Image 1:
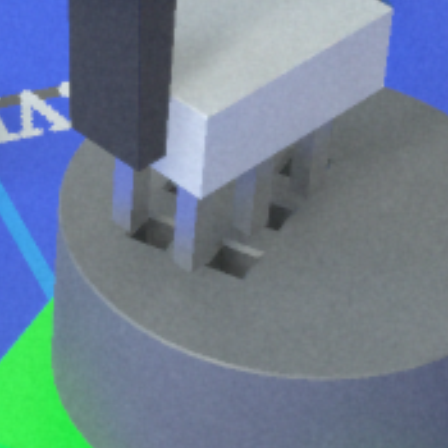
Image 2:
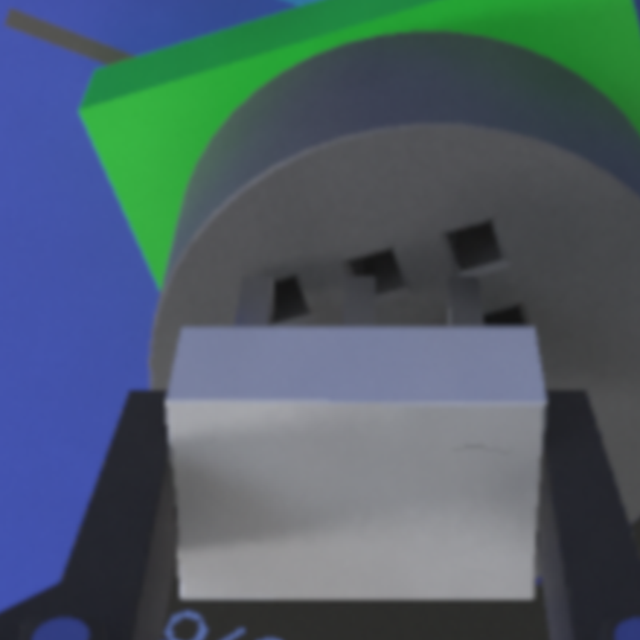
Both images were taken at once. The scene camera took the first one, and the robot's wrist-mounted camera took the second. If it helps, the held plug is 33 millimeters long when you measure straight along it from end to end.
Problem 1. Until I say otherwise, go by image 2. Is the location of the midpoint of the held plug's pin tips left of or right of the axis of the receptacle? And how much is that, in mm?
3.9 mm left
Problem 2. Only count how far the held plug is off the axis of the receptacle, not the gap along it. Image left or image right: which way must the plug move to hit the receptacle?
Image right
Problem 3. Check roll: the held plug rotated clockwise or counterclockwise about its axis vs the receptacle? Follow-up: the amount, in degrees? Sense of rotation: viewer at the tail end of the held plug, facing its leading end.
18.0 deg clockwise
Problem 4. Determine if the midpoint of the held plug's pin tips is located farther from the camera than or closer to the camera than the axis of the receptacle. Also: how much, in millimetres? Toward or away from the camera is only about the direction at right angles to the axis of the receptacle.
1.2 mm farther
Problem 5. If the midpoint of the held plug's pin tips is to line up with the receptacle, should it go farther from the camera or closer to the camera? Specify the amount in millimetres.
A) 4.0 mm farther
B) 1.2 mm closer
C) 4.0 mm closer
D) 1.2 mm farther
B
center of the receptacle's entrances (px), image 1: (231, 197)
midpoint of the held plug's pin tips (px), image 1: (219, 204)
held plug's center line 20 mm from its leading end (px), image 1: (228, 93)
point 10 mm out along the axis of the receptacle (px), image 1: (236, 143)
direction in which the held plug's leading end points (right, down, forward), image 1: [-0.09, 0.73, 0.68]
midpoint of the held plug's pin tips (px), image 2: (360, 333)
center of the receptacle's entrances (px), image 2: (393, 318)
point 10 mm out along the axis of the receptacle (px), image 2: (394, 364)
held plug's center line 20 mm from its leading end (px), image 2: (358, 431)
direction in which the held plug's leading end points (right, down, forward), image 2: [0.00, -0.47, 0.88]
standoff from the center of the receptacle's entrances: 1.5 mm
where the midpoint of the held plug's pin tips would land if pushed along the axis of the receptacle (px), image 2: (360, 326)
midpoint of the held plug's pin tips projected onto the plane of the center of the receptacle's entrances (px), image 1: (218, 212)
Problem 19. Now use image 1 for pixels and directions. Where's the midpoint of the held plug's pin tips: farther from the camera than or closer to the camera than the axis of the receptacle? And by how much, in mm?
3.7 mm closer
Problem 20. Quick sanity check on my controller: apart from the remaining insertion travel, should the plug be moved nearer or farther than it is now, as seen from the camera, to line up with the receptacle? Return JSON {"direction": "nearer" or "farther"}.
{"direction": "farther"}
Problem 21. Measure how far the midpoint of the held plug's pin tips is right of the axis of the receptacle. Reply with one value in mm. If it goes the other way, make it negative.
-1.6
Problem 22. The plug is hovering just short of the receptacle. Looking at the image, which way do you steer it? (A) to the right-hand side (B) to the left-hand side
A
